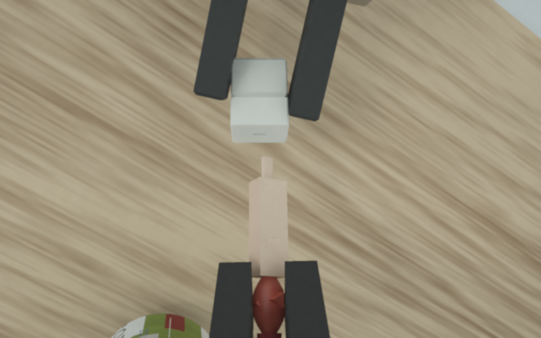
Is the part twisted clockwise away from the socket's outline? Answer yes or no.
Yes

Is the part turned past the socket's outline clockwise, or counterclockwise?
clockwise

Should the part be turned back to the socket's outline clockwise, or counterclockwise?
counterclockwise

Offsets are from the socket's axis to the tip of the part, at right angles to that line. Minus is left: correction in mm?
-2.4 mm

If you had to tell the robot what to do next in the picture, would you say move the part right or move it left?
I'd say move it left.

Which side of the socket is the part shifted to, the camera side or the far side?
The far side, 4.1 mm.

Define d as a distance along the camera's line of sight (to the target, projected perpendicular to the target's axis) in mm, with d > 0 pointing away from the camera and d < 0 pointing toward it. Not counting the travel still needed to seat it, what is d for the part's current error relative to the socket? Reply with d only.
4.1
